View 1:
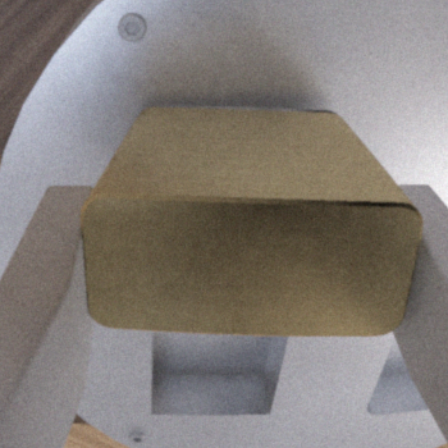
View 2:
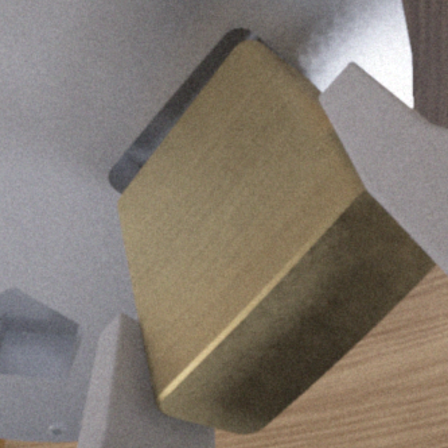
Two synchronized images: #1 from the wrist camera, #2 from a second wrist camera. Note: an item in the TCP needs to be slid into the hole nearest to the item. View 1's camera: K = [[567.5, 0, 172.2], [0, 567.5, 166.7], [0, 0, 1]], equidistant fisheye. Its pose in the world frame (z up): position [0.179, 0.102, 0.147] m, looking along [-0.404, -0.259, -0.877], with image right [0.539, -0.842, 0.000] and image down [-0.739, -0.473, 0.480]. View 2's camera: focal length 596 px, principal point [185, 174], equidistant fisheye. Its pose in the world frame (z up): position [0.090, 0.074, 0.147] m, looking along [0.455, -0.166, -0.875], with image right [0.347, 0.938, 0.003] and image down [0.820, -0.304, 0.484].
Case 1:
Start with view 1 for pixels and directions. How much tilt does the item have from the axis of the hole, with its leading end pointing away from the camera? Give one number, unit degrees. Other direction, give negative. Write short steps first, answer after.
Leading end at [241, 156]
30 mm back along its center line: [246, 212]
If it were straight, that would be at [260, 242]
The difference has a component of 29.3 px closer to the camera
At about 5.07 px/mm, that's 29.3 / 5.07 = 5.8 mm
Its back end leans asin(5.8 / 30) = 11° that way, so its leading end points farther from the camera
Answer: 11
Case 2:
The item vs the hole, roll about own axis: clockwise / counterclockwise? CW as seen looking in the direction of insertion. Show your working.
Across its leading end, its midline runs from [139, 152] to [341, 159]
Matched to the hole, that would run from [139, 150] to [340, 162]
So it's rolled about 2° counterclockwise
Answer: counterclockwise
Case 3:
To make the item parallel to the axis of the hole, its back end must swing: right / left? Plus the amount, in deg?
2 degrees right
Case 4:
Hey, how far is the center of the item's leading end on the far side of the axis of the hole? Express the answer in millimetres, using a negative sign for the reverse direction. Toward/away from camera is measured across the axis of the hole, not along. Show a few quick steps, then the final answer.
View 1: leading end at [241, 156], hole at [240, 150]
View 2: leading end at [215, 148], hole at [205, 134]
Let g be the gap along the axis, d the offset away from view 1's camera, and s the offset to the right in view 1
s ≈ -0.2 mm
In view 1 it looks 1.1 mm out along the axis: 0.47 g + 0.88 d = 1.1
In view 2 it looks 3.0 mm out along the axis: 0.42 g - 0.41 d + 0.81 s = 3.0
Solving: g = 5.8 mm, d = -1.8 mm
Answer: -1.8
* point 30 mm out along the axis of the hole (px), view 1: [258, 230]
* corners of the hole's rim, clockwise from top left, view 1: [139, 104], [345, 111], [330, 193], [139, 189]
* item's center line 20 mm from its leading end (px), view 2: [243, 205]
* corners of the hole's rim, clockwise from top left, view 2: [237, 19], [316, 85], [177, 231], [101, 180]
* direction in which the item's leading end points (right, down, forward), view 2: [-0.19, -0.51, 0.84]
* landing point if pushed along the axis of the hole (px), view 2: [213, 136]
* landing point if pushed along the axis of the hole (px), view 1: [238, 144]
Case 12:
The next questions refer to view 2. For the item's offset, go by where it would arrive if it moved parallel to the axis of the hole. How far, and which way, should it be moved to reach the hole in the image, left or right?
1.6 mm left
